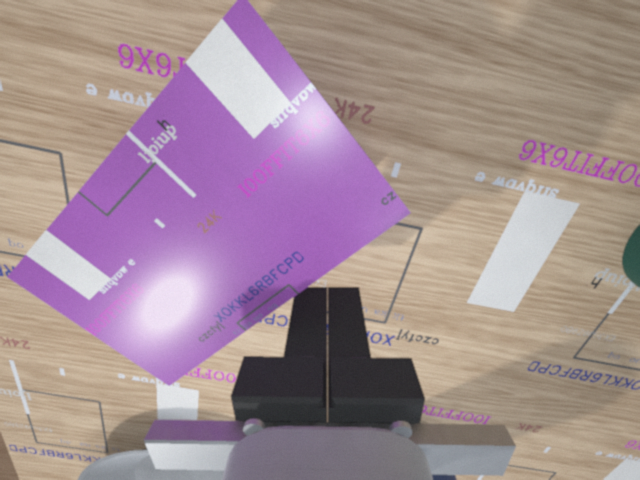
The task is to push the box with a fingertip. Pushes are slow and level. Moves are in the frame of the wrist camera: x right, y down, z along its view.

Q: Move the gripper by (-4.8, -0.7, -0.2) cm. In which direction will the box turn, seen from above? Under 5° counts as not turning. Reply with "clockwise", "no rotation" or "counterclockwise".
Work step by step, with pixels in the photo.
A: The push goes from (327, 307) to (213, 291).
In the photo, it goes mostly left.
The center of mass is at (228, 210).
The push's line passes below the center of mass.
Pushing left, below the center of mass, turns it clockwise.
Answer: clockwise

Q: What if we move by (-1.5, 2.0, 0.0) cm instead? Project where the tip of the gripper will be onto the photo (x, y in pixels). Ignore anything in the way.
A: (291, 354)

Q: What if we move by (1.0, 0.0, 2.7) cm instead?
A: (344, 295)
